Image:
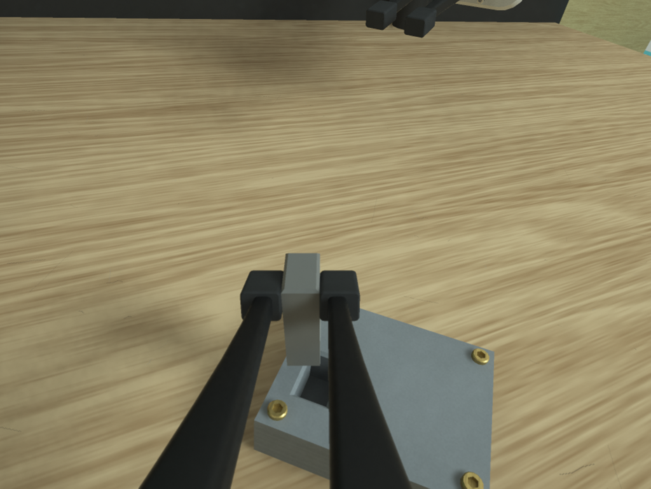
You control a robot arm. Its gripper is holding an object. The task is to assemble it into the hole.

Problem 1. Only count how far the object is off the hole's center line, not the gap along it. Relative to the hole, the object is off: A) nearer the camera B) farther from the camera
B
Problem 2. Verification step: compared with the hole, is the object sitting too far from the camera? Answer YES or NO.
YES
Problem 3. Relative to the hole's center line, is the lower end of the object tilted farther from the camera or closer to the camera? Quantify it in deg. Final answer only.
Closer, 2°
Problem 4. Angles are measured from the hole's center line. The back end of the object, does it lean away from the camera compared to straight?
Yes
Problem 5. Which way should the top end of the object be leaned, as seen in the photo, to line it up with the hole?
Right
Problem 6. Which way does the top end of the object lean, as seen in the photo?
Left
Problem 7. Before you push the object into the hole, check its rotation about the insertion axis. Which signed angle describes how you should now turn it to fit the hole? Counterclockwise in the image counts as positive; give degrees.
-18°
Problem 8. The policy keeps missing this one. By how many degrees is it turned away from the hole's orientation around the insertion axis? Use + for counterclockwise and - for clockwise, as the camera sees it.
18°
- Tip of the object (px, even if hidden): [304, 345]
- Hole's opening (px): [319, 376]
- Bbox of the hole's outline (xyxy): [294, 350, 342, 405]
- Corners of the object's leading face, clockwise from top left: [293, 328], [318, 328], [317, 365], [290, 365]
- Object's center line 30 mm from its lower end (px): [301, 279]
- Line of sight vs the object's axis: 40°
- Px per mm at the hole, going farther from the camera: 2.5
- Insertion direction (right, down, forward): [-0.11, 0.76, 0.64]
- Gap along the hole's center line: 11 mm
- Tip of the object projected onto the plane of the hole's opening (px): [302, 364]
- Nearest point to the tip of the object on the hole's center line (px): [322, 357]
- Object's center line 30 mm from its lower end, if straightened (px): [312, 282]
